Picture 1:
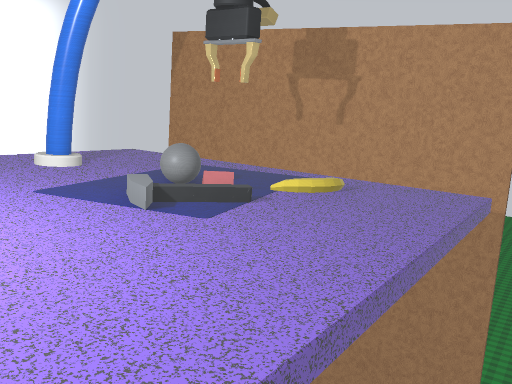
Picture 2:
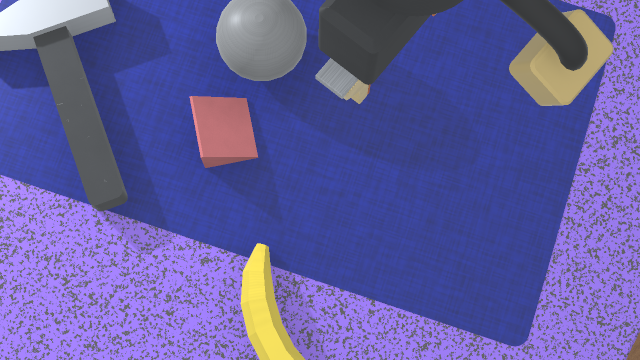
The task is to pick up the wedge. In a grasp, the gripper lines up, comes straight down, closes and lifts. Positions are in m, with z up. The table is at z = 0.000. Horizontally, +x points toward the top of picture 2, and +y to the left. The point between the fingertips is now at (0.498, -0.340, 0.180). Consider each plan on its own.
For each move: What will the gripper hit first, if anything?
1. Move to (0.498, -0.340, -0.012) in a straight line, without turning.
The table
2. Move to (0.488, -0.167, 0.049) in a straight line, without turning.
Nothing
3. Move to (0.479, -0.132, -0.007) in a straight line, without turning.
The wedge
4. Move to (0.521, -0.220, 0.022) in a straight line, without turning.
The ball
